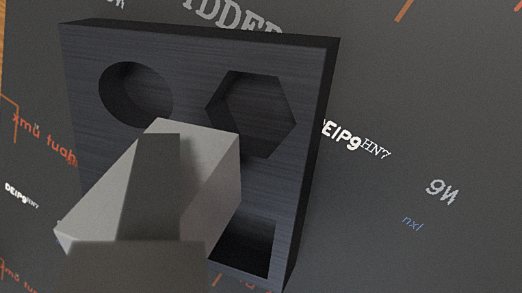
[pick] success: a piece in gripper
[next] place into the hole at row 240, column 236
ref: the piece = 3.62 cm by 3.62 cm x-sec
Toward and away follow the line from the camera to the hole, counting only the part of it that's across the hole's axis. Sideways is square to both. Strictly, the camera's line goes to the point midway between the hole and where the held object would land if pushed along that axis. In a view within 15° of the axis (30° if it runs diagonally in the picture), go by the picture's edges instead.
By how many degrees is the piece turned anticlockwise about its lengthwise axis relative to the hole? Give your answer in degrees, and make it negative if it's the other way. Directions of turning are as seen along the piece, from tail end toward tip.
0.0
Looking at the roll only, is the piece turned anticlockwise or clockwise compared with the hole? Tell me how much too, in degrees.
0.0°
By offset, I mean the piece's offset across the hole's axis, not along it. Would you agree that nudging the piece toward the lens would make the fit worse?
Yes
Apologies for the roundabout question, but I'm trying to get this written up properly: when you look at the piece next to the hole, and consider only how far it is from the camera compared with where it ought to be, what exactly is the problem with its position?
It's too close to the camera
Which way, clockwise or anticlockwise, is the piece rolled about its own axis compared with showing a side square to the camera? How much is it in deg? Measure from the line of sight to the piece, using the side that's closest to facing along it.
anticlockwise, 32.3°
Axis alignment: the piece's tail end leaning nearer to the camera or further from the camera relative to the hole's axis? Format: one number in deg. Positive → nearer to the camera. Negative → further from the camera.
-14.8
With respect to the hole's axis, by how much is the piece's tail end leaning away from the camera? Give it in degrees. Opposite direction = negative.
14.8
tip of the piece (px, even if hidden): (201, 159)
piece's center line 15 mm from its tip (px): (184, 181)
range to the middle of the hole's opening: 20.5 cm
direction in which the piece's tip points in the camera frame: [0.48, -0.67, 0.56]
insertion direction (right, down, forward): [0.48, -0.45, 0.75]
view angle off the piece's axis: 49.1°
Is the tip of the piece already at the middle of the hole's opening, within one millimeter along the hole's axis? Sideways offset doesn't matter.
no
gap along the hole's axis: 15 mm
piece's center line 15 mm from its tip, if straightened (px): (185, 173)
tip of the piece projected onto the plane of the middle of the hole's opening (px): (216, 146)
